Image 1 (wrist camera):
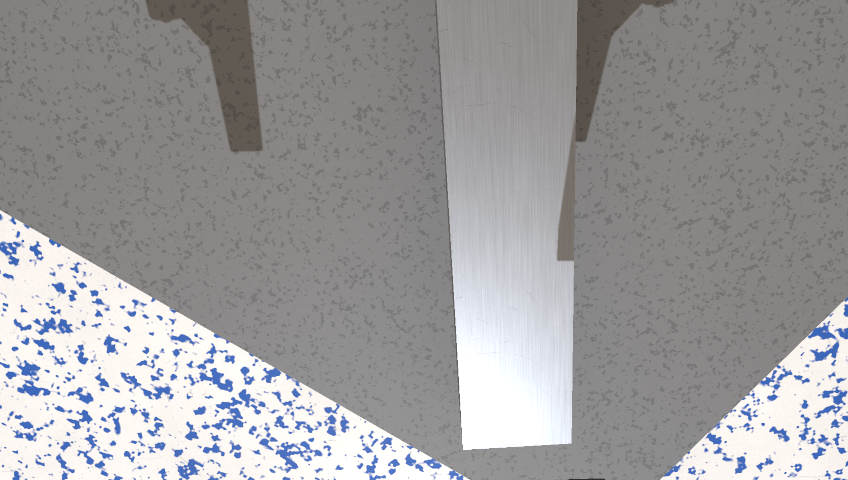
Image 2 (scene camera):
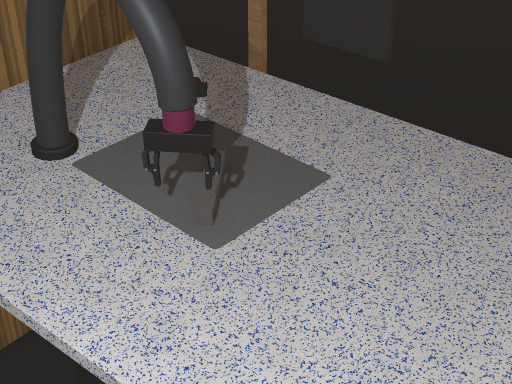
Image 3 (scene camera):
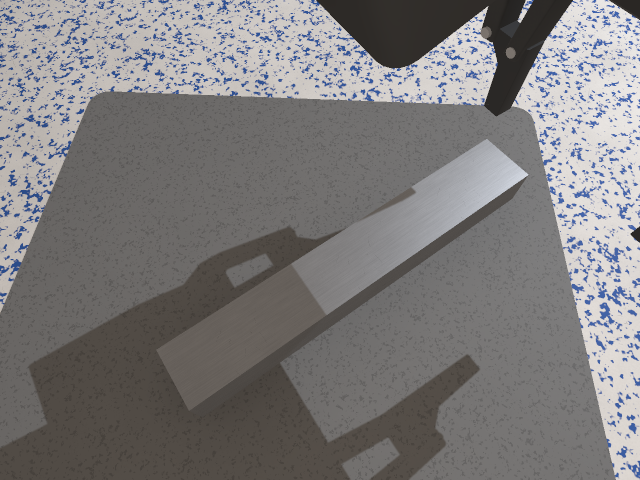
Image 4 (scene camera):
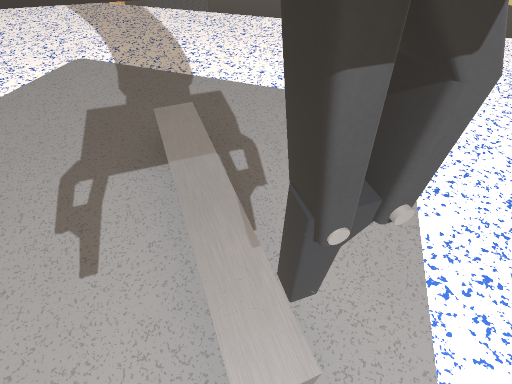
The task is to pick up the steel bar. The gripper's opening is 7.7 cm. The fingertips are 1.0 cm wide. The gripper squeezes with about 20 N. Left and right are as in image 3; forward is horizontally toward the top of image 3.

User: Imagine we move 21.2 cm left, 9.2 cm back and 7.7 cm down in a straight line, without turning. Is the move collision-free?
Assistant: No
